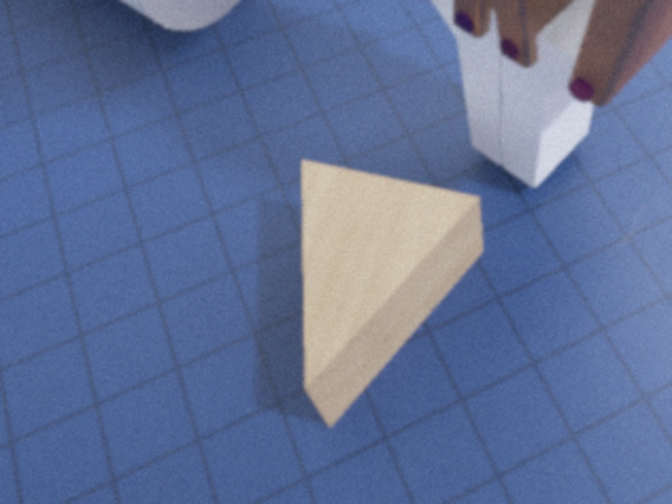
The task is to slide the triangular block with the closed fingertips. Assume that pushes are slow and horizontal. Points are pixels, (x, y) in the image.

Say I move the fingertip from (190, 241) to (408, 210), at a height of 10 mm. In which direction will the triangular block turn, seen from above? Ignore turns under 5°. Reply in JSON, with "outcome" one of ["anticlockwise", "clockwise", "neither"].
{"outcome": "clockwise"}
